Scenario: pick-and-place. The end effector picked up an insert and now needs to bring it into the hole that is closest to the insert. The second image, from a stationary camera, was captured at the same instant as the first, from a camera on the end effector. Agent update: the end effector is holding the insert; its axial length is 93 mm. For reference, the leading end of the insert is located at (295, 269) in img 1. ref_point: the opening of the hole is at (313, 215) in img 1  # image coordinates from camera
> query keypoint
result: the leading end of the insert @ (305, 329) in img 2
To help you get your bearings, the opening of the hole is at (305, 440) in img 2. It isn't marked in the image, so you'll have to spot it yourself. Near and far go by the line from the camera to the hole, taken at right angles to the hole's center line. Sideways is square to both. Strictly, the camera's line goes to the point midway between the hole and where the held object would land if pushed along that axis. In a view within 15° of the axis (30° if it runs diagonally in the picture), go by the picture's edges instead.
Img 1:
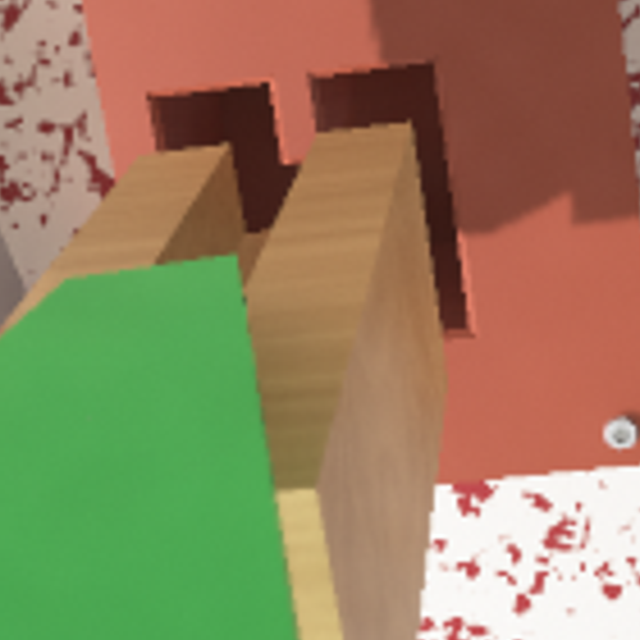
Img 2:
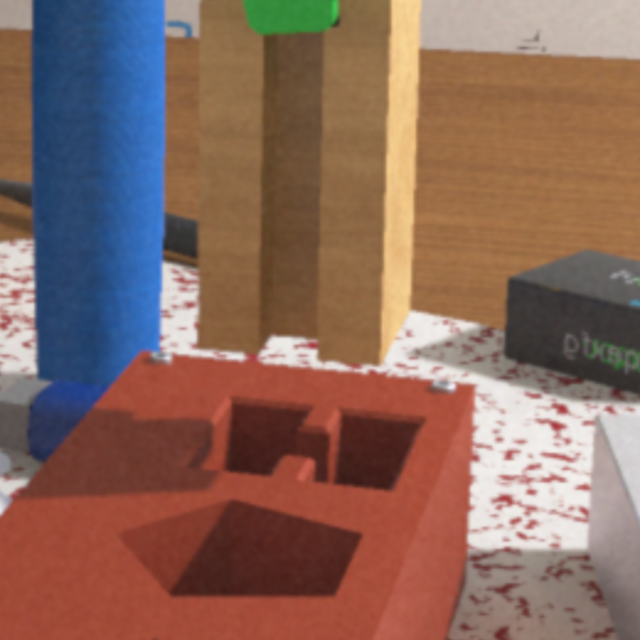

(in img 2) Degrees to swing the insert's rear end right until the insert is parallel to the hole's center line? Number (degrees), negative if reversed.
0
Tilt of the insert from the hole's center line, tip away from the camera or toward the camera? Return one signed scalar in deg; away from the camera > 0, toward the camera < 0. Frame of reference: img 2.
0
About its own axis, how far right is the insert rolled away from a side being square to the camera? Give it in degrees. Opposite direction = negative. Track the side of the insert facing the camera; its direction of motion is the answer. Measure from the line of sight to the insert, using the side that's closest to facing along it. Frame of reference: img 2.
-11
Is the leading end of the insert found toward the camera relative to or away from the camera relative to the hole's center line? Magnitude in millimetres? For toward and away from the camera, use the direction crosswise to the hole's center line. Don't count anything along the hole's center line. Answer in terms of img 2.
0.0 mm
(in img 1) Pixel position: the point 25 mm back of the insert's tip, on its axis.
(264, 348)
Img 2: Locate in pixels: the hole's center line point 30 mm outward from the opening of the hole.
(309, 285)
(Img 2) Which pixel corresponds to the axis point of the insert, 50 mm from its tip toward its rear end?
(311, 59)
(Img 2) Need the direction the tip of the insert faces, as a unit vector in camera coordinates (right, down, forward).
[0.03, 0.96, 0.27]
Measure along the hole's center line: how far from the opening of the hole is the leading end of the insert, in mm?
21.5 mm
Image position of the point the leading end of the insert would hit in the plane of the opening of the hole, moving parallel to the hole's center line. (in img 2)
(303, 440)
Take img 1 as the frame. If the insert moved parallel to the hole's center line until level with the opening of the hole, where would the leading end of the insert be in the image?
(317, 215)
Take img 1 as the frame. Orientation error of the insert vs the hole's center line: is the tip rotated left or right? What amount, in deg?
0 deg
